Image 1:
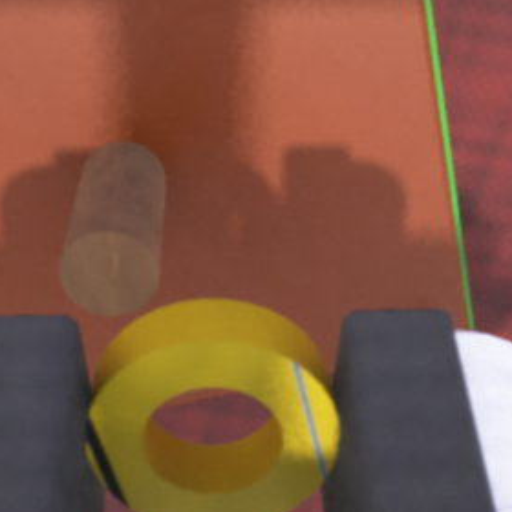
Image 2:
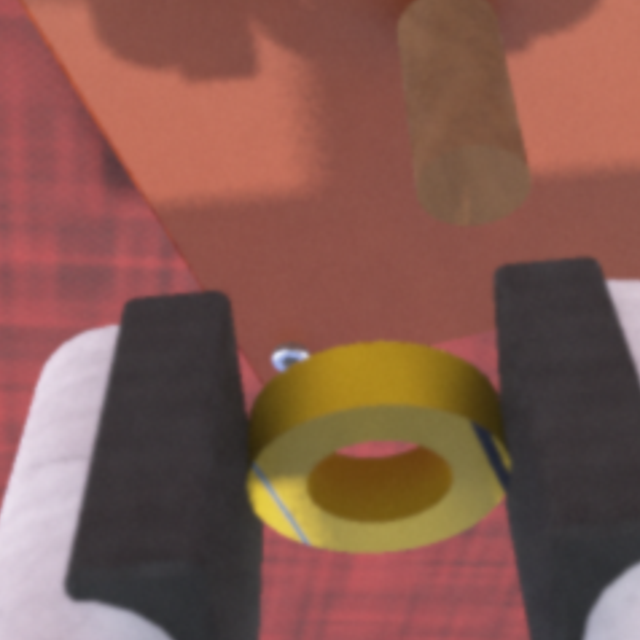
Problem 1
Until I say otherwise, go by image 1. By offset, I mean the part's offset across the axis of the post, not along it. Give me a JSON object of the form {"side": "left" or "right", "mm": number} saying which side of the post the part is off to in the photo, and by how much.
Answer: {"side": "right", "mm": 9.1}
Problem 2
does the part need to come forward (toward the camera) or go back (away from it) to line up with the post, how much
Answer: back, 2.5 mm
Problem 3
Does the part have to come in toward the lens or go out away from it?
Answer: out
